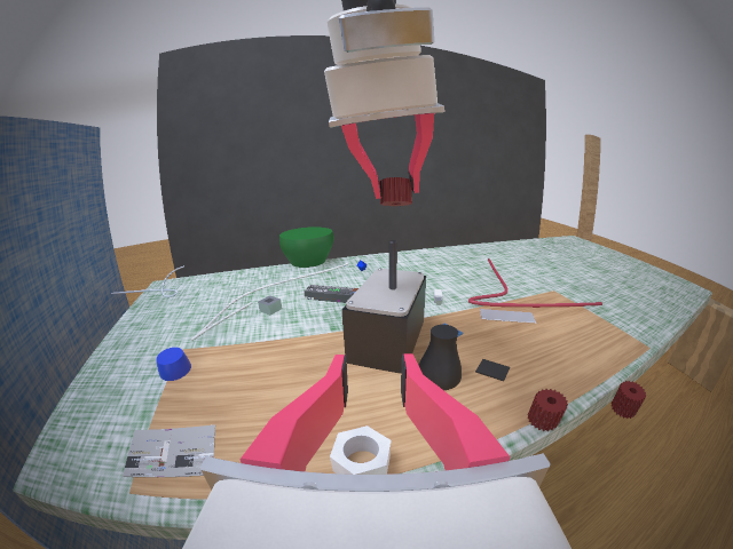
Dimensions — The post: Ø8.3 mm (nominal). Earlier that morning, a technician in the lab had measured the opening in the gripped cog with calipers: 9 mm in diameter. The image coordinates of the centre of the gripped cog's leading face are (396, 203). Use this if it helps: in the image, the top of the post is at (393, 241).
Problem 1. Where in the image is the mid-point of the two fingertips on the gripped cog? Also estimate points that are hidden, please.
(396, 191)

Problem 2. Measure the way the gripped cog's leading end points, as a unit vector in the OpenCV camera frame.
[0.01, 1.00, 0.06]

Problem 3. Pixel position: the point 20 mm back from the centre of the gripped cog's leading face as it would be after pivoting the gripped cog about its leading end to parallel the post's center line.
(396, 183)

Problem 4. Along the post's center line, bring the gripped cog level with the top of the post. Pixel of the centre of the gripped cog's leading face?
(395, 240)

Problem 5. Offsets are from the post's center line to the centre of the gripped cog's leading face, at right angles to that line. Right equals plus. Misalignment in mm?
2.8 mm

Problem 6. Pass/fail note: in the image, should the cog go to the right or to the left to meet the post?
To the left

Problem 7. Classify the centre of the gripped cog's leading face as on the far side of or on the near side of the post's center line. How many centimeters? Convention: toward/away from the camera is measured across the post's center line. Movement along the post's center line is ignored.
Hard to tell from this view: probably between 0.90 cm to the near side and 1.00 cm to the far side. I'd look again from closer, or from another side.

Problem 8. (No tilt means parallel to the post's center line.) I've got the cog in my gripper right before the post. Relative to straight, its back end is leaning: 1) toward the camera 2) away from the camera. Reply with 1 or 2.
2

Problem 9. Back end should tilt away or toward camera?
toward
